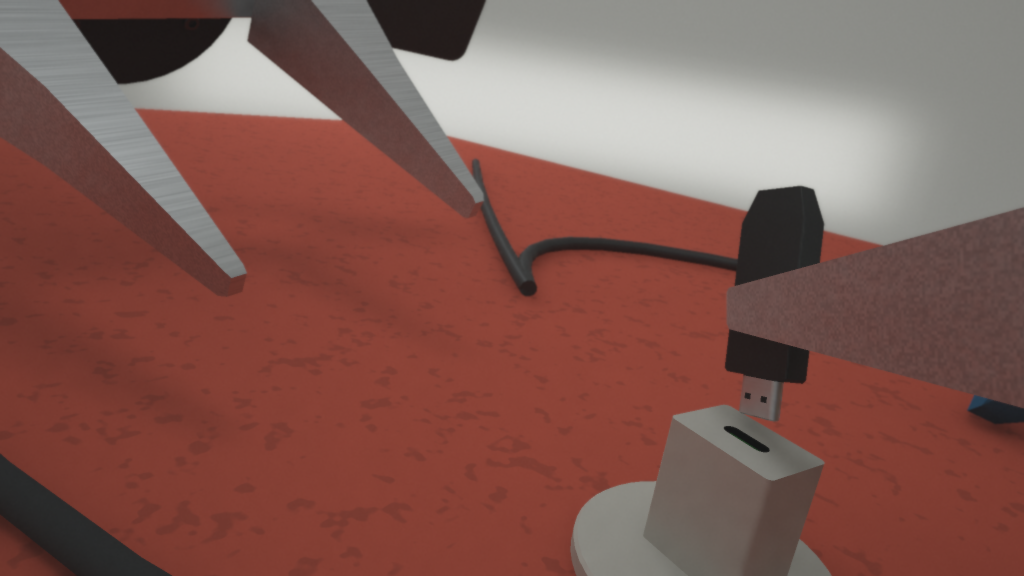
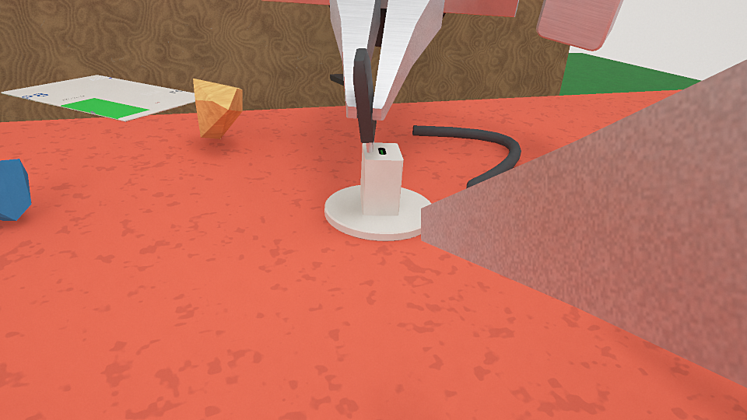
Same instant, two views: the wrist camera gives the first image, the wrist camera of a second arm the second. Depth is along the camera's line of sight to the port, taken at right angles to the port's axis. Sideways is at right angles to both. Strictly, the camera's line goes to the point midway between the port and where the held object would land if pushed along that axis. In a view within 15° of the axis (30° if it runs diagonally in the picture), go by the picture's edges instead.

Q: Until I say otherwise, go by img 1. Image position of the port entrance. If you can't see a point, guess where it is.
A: (746, 438)
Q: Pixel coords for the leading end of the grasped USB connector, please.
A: (758, 417)
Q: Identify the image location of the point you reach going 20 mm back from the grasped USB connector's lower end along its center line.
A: (771, 303)
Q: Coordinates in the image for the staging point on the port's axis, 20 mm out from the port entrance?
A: (777, 329)
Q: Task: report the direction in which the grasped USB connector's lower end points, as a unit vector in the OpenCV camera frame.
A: [-0.13, 0.99, -0.03]
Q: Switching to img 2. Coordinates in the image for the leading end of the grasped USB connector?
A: (370, 147)
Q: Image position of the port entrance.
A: (382, 151)
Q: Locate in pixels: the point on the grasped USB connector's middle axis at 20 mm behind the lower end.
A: (365, 104)
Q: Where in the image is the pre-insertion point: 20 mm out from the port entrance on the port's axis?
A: (385, 103)
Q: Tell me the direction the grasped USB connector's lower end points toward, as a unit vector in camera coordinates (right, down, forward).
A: [0.09, 0.72, 0.69]
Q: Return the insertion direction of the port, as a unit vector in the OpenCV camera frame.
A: [-0.05, 0.89, 0.45]
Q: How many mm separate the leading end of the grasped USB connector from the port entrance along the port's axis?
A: 2 mm
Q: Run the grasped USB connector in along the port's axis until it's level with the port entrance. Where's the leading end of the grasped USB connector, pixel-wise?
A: (370, 152)
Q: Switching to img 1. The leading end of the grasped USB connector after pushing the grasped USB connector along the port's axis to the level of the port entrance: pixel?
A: (755, 428)
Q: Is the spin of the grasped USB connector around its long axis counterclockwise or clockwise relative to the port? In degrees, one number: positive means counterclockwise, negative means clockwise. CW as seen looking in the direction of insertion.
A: -9
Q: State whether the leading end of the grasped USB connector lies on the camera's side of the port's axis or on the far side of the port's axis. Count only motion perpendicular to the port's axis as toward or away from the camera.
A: Far side
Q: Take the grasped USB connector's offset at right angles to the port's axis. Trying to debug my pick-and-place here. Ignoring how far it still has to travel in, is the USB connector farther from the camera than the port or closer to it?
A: Farther
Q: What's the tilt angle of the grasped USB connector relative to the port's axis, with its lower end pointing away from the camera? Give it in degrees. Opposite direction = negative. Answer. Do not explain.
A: -17
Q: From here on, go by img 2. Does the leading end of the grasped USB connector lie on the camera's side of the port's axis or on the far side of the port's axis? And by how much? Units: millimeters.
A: 3 mm to the camera's side
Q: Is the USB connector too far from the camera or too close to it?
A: Too close to the camera, by 3 mm.
